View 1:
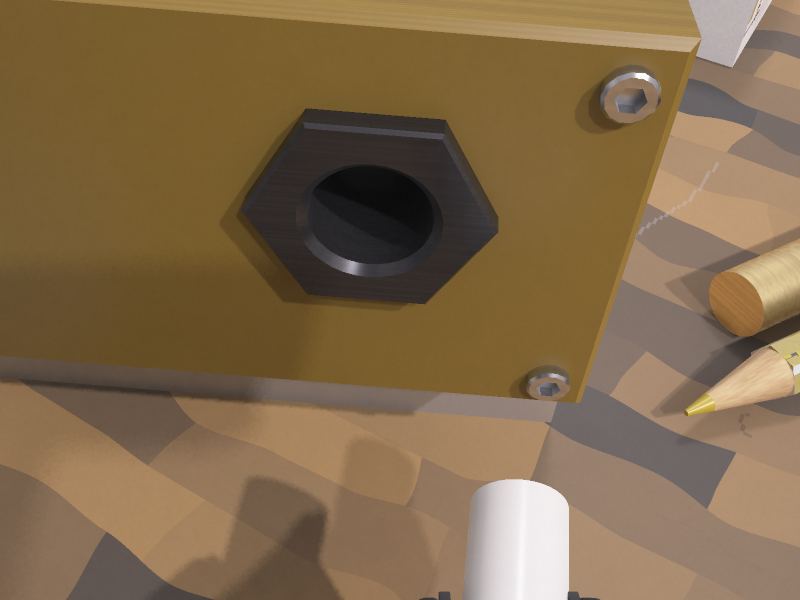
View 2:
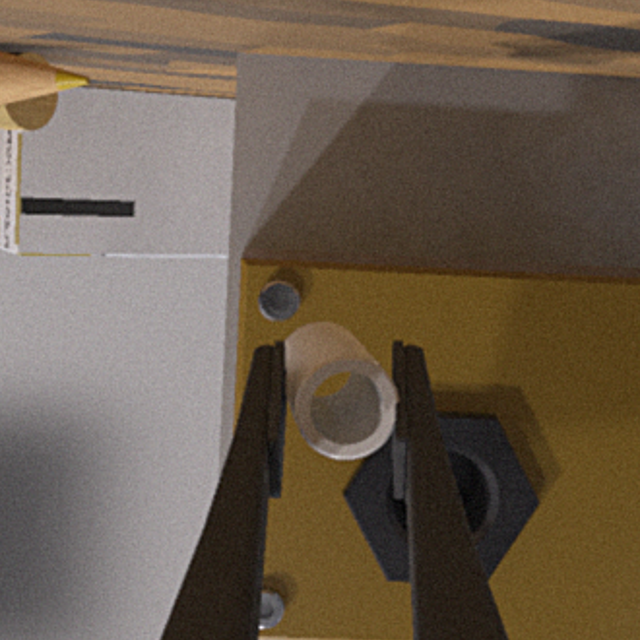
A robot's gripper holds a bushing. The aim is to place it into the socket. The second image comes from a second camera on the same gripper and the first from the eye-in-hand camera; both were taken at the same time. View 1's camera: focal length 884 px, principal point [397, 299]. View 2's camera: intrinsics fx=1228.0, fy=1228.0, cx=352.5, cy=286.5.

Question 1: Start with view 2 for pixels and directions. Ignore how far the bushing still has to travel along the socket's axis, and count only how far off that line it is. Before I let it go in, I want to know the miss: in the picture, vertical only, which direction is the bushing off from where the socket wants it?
Up
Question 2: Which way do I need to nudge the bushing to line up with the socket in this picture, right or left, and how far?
Right, 17.5 mm
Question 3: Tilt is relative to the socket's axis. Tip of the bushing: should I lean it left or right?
Right.
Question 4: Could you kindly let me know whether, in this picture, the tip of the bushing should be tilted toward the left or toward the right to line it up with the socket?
The tip should be tilted toward the right.
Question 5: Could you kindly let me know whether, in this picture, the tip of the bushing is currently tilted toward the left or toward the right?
The tip is tilted toward the left.
